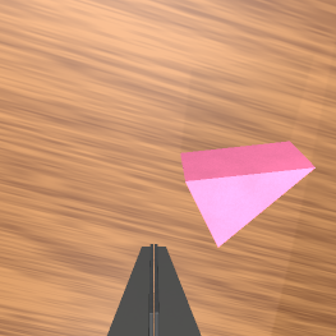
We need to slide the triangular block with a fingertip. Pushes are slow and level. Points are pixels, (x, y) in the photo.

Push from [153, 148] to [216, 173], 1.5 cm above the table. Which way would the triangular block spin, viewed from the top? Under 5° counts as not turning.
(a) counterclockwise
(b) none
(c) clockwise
b

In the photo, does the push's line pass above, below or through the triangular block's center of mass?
Through it
